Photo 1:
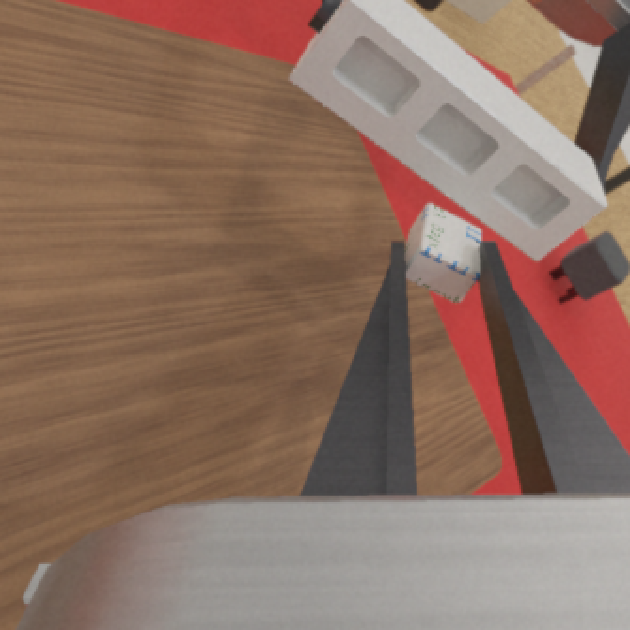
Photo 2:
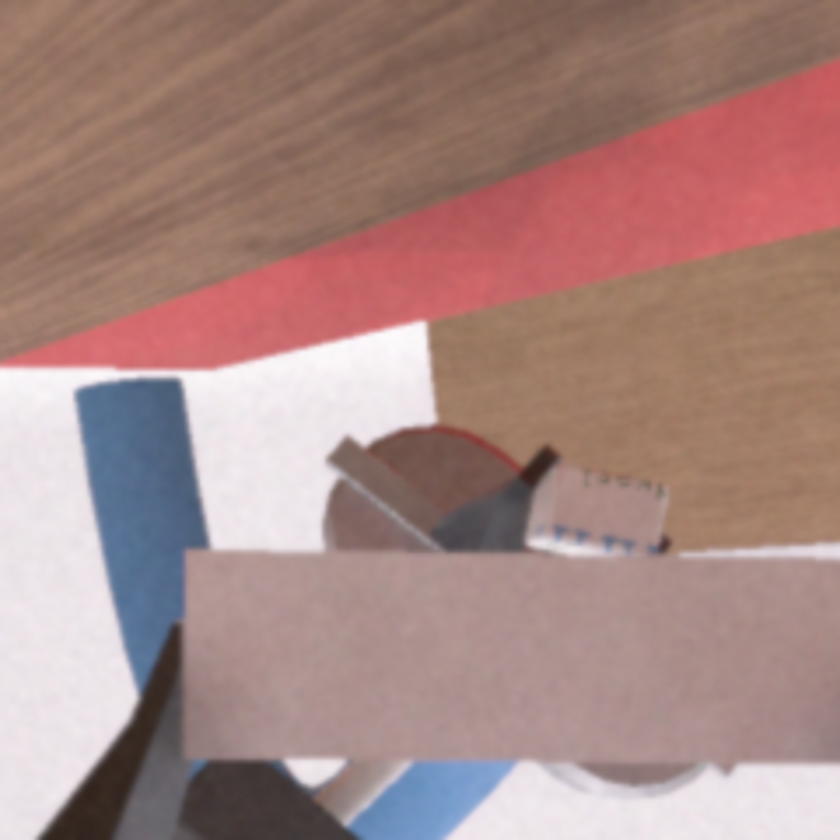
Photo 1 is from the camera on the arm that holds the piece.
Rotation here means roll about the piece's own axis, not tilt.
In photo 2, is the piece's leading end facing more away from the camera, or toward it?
Toward
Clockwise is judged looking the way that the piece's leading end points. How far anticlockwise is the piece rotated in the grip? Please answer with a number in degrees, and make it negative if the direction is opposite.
-27
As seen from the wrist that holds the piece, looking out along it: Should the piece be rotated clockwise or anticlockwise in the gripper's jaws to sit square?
Anticlockwise
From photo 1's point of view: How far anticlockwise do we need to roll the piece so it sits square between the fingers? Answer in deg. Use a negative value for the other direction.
27
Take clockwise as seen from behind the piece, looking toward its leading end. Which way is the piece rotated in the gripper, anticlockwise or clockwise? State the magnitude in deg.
27 degrees clockwise
